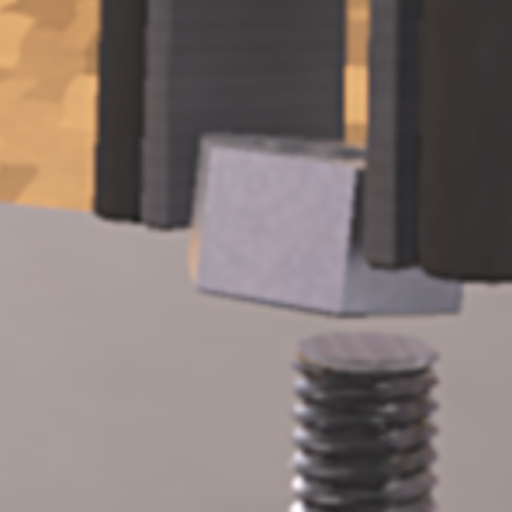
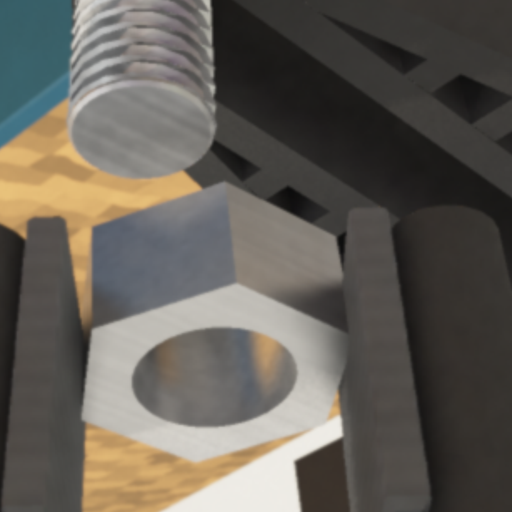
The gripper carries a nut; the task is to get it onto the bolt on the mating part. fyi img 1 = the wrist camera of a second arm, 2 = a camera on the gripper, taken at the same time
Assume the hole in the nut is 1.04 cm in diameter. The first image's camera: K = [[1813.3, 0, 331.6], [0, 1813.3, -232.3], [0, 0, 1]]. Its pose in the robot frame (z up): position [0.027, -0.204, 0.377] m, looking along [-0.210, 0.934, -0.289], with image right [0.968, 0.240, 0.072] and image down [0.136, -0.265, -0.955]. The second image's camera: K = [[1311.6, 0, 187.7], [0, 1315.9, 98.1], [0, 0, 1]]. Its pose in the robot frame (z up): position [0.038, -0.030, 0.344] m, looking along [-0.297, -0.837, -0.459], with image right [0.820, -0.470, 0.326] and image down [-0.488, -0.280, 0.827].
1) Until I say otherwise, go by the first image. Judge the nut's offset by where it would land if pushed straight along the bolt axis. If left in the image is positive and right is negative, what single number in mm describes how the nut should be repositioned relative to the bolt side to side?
-3 mm

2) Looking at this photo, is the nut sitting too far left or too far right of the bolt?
It's sitting too far left.

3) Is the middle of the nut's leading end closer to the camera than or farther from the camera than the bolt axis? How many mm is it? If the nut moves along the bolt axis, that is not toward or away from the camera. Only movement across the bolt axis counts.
closer, 9 mm

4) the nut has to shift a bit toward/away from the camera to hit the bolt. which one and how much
away, 9 mm

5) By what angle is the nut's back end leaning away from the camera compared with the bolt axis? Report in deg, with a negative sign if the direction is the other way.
+1.1

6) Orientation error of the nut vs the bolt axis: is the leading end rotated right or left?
left

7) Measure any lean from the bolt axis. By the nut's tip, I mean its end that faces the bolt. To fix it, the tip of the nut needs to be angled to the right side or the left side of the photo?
It needs to be angled to the right side.

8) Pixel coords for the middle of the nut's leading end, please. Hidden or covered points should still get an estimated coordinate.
[319, 290]

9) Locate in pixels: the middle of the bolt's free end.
[365, 345]

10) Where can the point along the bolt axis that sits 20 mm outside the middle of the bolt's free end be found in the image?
[371, 41]

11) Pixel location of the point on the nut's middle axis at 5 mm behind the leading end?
[328, 208]

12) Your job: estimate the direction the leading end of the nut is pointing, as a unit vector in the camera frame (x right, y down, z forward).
[-0.11, 0.99, -0.12]

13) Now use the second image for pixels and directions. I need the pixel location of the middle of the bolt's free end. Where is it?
[141, 134]

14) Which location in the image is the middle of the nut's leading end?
[205, 274]

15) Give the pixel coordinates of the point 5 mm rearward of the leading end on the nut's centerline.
[210, 334]

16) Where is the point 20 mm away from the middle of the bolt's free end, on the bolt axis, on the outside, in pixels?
[136, 406]

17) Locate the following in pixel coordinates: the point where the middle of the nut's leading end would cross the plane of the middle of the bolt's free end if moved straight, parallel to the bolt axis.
[203, 215]

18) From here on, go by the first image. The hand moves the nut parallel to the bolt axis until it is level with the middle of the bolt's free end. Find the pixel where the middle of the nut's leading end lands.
[317, 375]
